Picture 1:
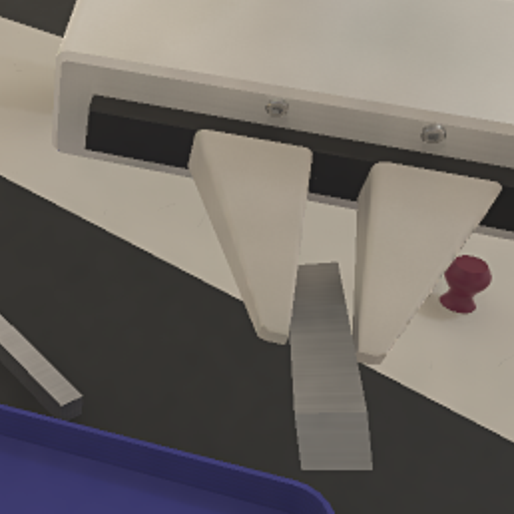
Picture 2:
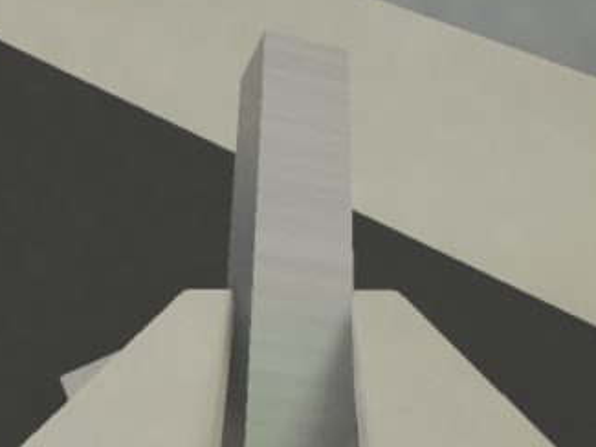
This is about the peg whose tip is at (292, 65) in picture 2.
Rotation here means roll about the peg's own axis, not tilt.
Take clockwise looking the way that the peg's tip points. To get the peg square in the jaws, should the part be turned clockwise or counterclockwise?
Counterclockwise
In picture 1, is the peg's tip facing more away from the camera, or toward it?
Toward
